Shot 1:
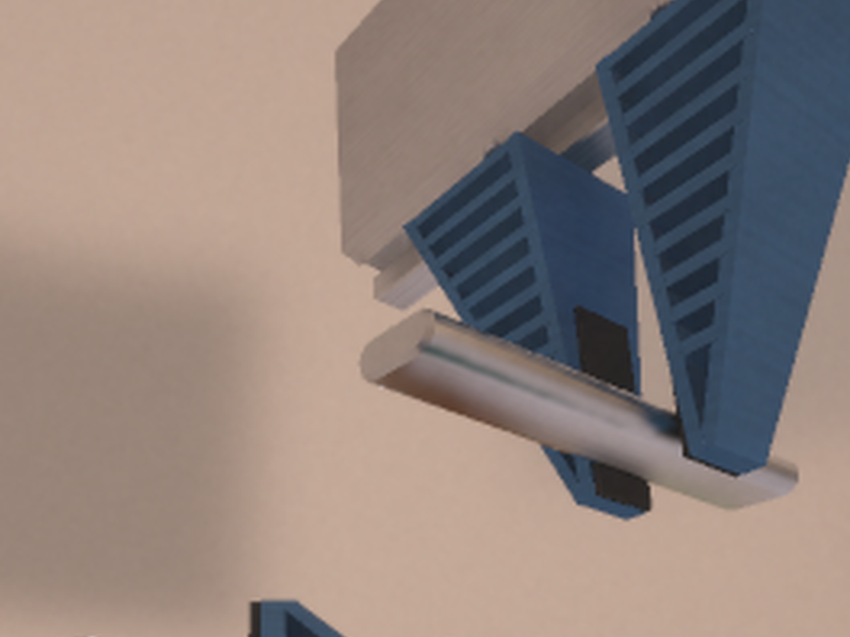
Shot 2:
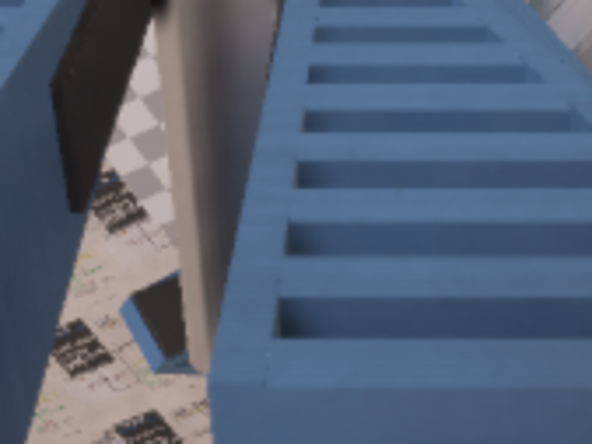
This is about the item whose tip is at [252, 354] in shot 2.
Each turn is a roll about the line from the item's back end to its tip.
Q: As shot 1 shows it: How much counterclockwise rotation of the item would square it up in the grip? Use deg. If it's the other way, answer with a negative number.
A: 4
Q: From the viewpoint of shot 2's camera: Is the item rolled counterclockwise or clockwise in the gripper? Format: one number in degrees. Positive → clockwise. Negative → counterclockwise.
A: -4
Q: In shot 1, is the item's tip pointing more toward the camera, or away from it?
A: Toward
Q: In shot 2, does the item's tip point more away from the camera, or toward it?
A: Away
